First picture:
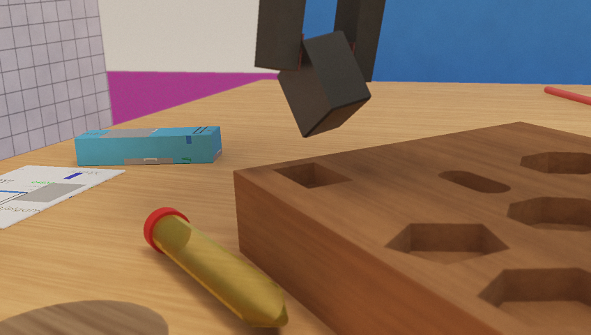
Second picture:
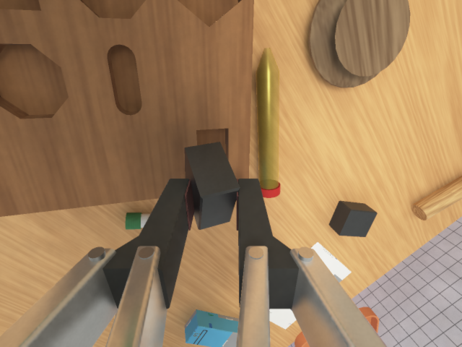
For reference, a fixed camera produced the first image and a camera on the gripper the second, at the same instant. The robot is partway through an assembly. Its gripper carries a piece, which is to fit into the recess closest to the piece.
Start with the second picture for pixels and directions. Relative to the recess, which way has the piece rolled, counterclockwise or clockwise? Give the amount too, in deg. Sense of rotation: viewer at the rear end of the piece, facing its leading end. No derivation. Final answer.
1 degree counterclockwise
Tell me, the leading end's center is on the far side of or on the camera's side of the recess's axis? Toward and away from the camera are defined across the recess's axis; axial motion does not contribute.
Camera's side
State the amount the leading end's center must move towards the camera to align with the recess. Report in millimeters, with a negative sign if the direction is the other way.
-7.2
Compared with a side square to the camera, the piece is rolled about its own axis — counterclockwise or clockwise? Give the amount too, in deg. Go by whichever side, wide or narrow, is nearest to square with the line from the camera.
14 degrees clockwise
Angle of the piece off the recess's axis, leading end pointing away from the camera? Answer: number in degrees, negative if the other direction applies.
-31
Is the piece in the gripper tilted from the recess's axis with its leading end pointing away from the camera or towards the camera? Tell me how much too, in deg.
31 degrees towards
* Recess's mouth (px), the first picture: (311, 174)
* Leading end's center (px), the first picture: (336, 119)
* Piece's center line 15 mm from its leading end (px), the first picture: (321, 85)
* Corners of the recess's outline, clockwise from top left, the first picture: (271, 169), (314, 162), (353, 180), (308, 188)
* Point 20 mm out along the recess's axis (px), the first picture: (308, 125)
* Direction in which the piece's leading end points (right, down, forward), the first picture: [0.38, 0.91, -0.16]
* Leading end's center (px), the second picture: (200, 164)
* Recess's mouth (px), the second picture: (213, 155)
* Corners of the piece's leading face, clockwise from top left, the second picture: (185, 147), (217, 142), (213, 177), (186, 183)
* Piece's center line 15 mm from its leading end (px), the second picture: (209, 186)
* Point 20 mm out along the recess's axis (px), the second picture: (219, 168)
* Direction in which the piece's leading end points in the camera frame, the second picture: [-0.35, -0.77, 0.53]
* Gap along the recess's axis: 21.5 mm
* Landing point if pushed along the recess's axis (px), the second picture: (196, 150)
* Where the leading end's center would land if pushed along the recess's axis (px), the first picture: (339, 172)
